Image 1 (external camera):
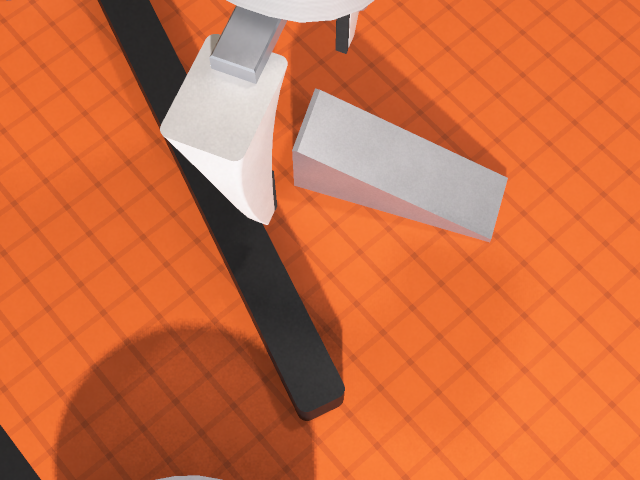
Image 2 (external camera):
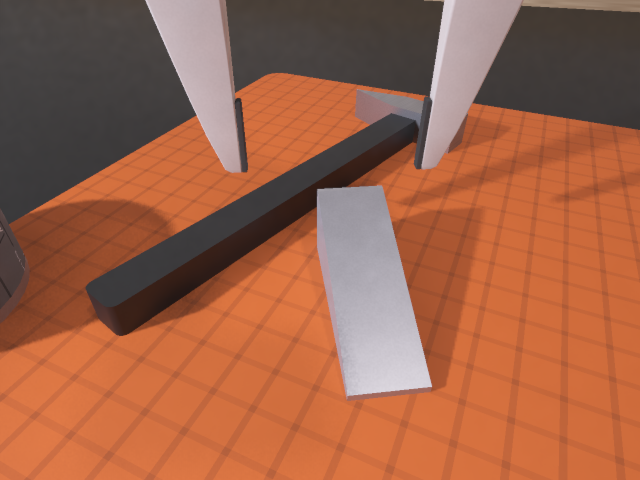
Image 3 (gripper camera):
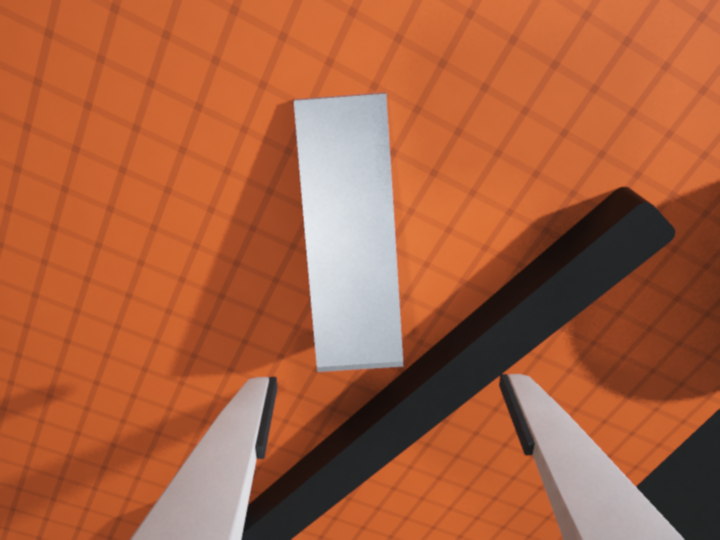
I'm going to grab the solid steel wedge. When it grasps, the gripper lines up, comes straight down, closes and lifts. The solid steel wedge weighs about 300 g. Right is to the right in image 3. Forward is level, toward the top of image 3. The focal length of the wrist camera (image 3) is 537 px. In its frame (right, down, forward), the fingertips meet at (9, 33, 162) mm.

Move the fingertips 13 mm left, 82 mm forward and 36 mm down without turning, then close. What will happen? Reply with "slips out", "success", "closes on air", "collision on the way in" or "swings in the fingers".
closes on air

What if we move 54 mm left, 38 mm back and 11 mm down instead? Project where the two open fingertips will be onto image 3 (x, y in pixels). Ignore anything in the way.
(133, 448) and (324, 445)
